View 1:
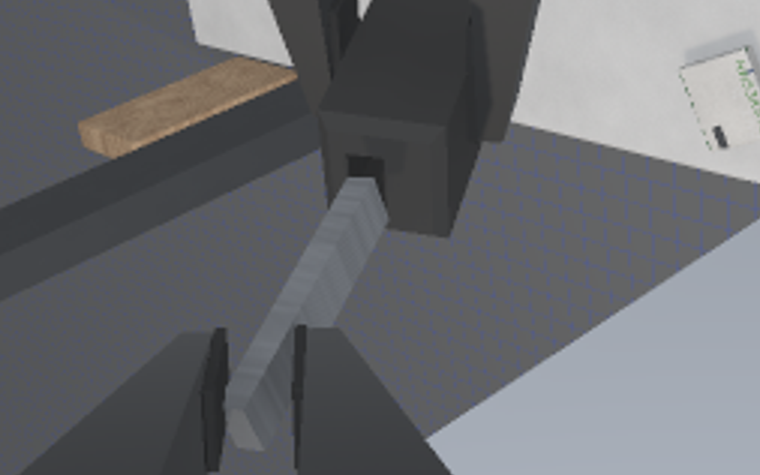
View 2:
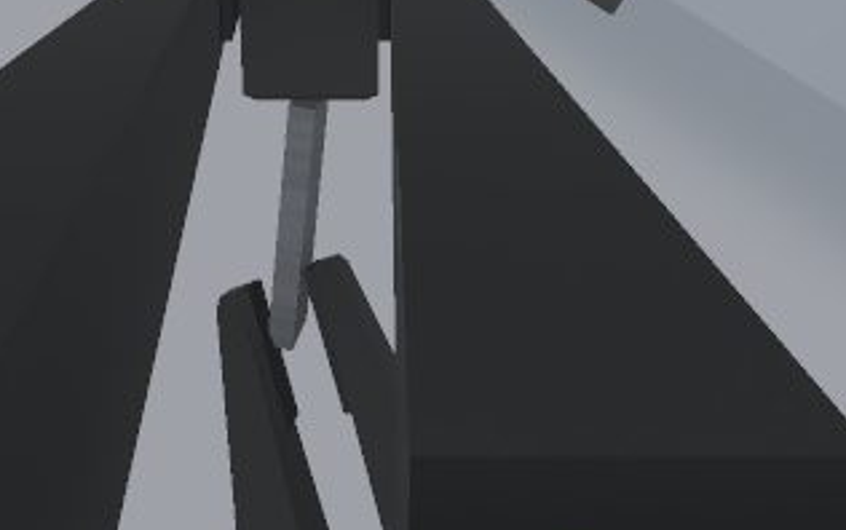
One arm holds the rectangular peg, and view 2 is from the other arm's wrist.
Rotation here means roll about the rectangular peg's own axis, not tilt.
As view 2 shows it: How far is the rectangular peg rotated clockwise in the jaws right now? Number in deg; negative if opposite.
17
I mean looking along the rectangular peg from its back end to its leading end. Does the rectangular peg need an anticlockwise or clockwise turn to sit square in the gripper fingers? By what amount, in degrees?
Clockwise, 17°
